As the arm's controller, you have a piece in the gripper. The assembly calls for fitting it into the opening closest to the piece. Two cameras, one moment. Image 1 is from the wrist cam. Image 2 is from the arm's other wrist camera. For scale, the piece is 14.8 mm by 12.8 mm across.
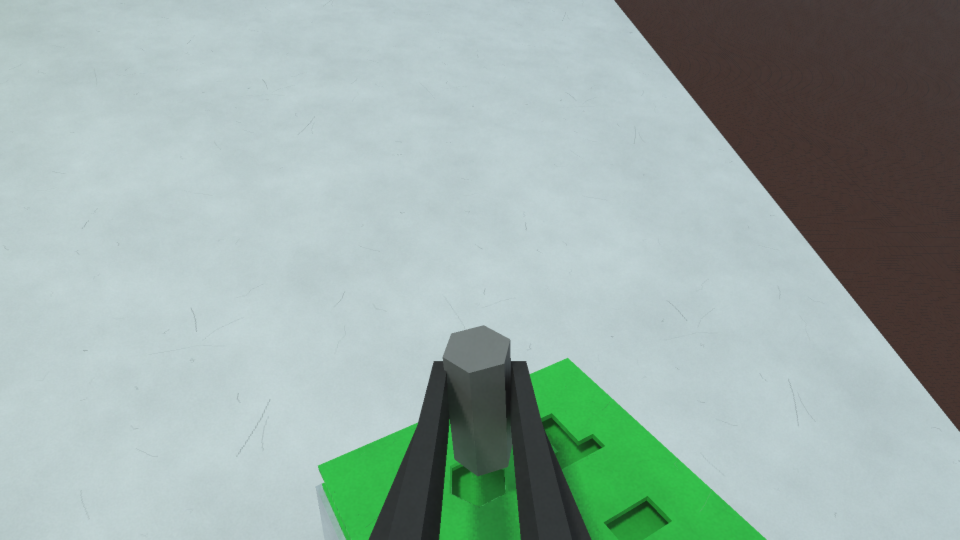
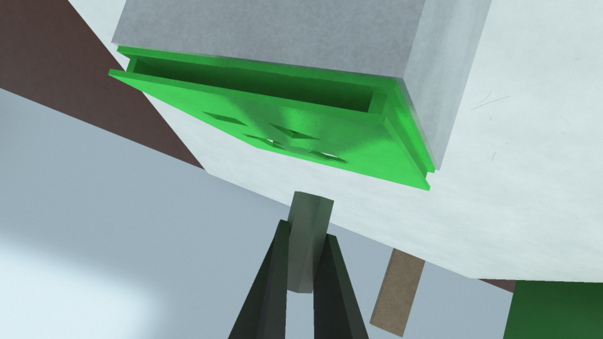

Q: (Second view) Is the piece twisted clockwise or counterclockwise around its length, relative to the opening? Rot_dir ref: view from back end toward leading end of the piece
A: Clockwise

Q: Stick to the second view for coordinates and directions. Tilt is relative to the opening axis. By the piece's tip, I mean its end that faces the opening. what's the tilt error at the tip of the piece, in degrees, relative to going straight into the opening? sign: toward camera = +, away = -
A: -2°

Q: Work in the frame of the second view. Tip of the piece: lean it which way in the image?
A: Right

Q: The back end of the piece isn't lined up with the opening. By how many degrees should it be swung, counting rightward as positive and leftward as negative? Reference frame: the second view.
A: -3°

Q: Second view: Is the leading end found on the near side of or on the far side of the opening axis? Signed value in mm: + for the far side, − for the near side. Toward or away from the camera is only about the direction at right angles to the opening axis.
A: -4

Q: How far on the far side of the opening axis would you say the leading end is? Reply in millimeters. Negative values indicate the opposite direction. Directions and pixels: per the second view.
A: -4

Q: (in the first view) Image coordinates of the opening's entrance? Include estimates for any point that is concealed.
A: (478, 478)

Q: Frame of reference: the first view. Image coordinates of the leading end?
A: (484, 450)

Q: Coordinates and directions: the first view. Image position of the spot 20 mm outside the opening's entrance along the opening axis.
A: (478, 424)

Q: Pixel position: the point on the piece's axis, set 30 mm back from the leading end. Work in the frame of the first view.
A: (477, 357)

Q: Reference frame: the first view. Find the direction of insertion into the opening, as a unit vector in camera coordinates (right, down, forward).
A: [0.00, 0.84, 0.54]

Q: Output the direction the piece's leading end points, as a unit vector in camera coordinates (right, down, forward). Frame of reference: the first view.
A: [0.05, 0.82, 0.57]

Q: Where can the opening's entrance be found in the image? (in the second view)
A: (328, 157)

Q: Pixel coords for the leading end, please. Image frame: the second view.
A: (314, 195)

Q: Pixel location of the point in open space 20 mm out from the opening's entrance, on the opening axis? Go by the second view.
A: (312, 209)

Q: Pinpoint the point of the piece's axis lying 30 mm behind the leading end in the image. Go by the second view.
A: (293, 279)

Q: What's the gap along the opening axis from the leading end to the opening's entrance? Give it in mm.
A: 15 mm

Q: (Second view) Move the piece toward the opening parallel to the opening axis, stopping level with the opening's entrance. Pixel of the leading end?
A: (326, 155)

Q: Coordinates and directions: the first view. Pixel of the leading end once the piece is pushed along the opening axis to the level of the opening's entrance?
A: (483, 491)

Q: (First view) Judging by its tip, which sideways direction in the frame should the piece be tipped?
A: Left

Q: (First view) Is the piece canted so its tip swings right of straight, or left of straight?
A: Right
